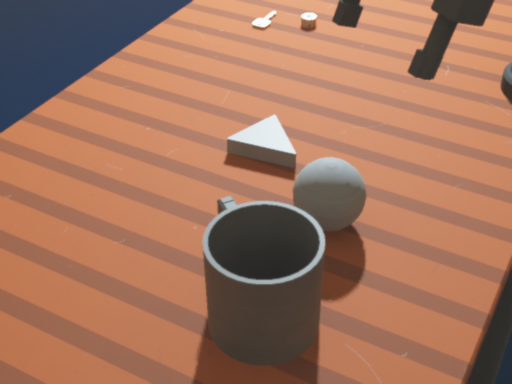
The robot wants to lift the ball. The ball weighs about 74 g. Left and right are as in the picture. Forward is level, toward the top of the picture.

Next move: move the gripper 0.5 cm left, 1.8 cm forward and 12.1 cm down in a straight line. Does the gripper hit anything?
No
